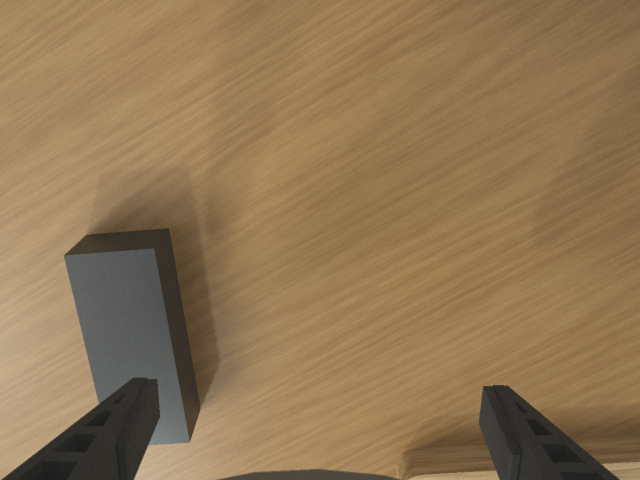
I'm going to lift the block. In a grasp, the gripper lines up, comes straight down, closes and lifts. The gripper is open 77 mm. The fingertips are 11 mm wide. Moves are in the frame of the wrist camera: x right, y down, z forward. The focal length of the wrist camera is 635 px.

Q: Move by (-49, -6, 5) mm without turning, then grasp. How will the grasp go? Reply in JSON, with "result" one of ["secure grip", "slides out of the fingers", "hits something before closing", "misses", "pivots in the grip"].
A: {"result": "misses"}
